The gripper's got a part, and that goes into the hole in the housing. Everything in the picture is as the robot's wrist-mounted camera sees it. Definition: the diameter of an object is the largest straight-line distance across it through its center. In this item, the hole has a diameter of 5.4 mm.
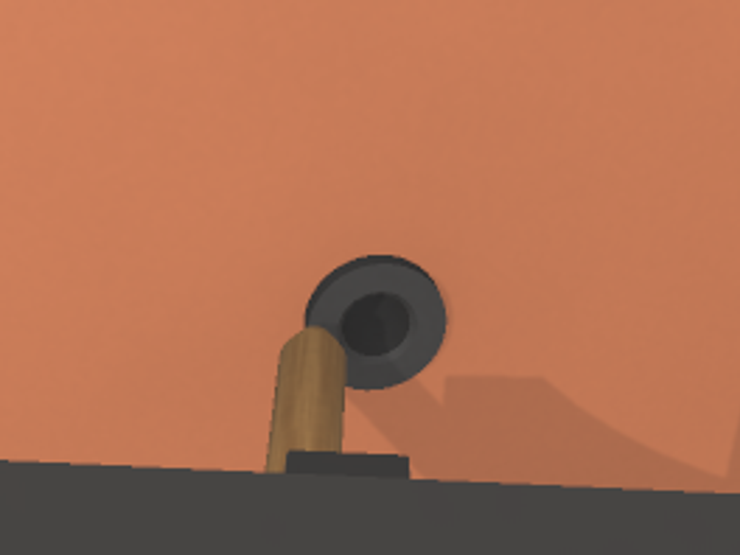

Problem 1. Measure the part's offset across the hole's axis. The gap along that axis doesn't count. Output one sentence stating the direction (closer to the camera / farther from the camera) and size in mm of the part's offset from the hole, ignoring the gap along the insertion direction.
The part is 2.1 mm closer to the camera.
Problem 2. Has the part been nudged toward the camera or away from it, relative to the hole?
Toward it
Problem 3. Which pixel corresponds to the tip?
[314, 341]
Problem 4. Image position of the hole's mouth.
[377, 328]
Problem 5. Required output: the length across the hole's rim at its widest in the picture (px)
69 px
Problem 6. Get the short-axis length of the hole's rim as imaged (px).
59 px
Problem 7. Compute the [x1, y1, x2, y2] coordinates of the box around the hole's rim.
[343, 297, 411, 359]
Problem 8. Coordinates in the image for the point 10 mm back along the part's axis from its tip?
[308, 411]
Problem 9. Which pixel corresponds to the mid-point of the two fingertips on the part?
[343, 546]
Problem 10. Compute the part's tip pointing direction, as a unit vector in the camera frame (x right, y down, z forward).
[0.03, -0.60, 0.80]
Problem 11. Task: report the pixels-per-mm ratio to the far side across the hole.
11.0
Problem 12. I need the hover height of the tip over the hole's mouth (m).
0.0018 m
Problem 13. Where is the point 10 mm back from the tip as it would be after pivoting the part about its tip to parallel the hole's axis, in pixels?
[338, 408]
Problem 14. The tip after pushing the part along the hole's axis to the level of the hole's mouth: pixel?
[310, 329]
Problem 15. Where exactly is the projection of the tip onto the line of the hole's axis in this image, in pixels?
[382, 340]
